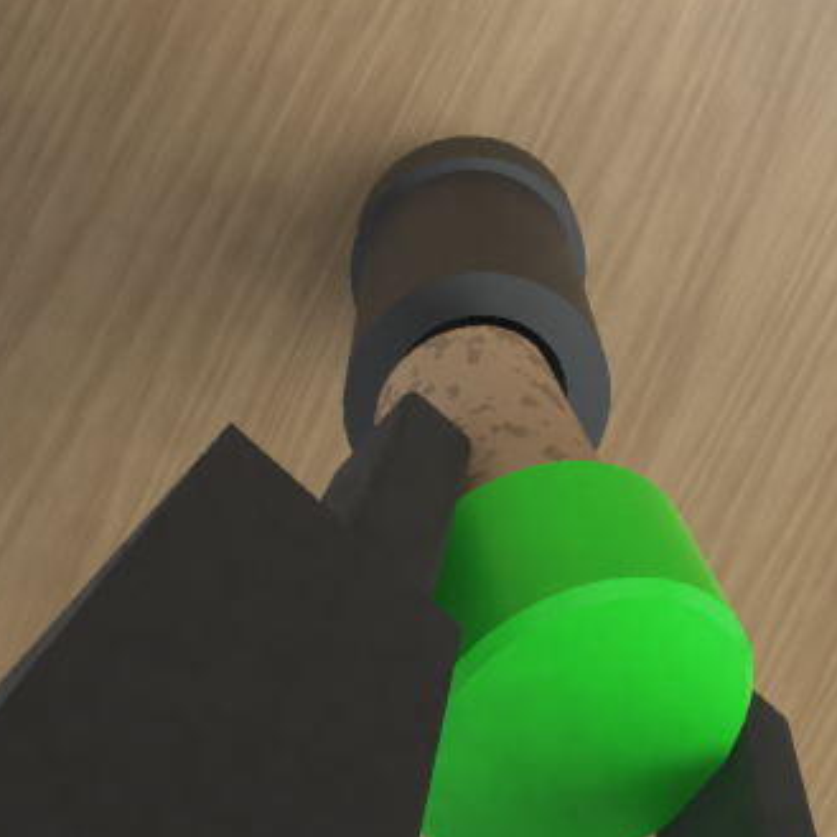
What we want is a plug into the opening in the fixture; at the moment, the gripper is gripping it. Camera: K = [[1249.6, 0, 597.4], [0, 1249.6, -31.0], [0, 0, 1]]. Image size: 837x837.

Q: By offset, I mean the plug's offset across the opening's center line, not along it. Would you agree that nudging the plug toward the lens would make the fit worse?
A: Yes

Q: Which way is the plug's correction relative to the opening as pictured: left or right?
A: Right

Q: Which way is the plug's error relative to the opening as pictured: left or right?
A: Left

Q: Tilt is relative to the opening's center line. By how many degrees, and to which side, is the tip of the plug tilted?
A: 11° to the left

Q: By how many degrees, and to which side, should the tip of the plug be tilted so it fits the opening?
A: 11° to the right

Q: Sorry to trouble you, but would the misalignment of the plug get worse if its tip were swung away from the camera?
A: No

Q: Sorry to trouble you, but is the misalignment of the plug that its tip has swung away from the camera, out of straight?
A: No
